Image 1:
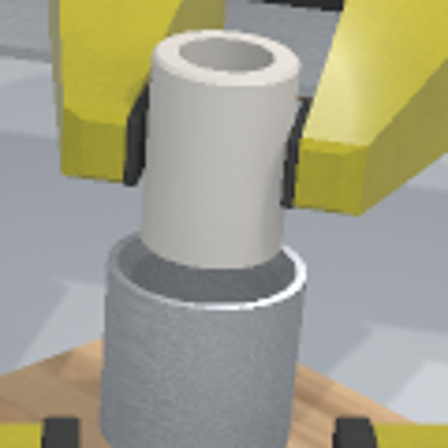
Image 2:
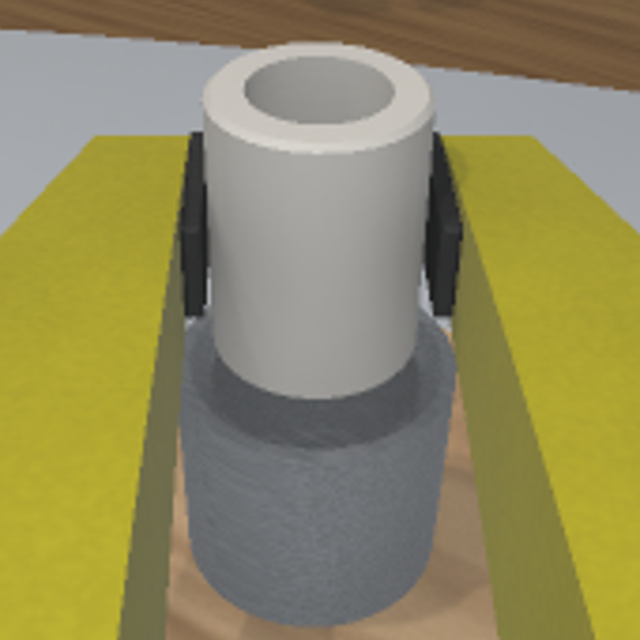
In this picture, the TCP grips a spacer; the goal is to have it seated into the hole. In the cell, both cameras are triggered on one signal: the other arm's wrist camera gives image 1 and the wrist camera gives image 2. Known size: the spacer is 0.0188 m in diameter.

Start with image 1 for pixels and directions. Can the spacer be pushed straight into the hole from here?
Yes. It's lined up and straight, so guide it straight in.
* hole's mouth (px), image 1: (207, 264)
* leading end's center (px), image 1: (210, 238)
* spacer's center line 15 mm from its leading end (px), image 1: (220, 130)
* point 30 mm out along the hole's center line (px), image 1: (224, 44)
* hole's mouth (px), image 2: (316, 359)
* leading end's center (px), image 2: (314, 329)
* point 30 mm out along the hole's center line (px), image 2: (324, 72)
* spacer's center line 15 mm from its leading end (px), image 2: (317, 192)
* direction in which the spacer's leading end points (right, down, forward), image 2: [-0.01, 0.81, 0.59]
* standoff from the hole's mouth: 3.7 mm
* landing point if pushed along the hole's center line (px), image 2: (314, 360)
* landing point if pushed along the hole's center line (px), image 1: (208, 264)
